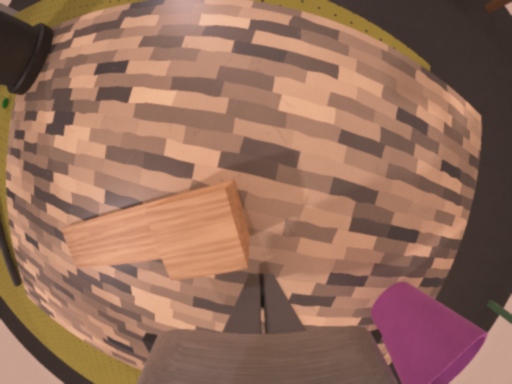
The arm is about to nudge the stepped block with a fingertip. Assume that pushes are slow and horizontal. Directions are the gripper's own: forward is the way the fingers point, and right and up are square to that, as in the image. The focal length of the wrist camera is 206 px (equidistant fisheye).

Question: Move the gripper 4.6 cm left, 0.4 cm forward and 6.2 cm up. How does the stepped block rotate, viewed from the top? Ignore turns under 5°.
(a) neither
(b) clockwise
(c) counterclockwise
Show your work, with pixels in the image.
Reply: The push goes from (261, 279) to (186, 186).
In the image, it goes mostly up.
The center of mass is at (158, 233). Projected to the push's height, it's at (163, 229).
The push's line passes right of the center of mass.
Pushing up, right of the center of mass, turns it counterclockwise.
Answer: c

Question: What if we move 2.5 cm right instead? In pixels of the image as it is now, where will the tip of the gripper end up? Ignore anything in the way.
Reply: (298, 278)

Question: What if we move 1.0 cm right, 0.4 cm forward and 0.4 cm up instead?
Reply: (275, 271)
